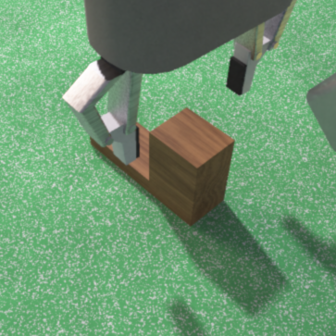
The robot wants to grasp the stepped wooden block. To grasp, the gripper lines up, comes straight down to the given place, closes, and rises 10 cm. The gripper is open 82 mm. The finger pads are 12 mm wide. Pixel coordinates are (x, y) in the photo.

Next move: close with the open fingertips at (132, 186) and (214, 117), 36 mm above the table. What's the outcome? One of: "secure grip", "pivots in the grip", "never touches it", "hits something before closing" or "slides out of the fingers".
secure grip
